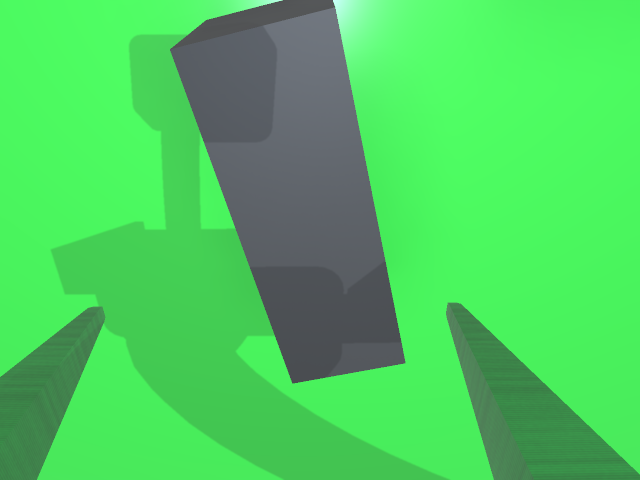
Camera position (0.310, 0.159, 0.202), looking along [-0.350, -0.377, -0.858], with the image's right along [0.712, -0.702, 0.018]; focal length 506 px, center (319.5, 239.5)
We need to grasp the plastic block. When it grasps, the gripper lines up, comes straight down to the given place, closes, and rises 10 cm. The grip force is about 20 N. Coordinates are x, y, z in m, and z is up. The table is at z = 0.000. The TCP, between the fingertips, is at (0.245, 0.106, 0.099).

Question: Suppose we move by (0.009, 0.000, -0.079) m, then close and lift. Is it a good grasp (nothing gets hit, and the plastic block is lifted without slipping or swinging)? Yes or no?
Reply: Yes
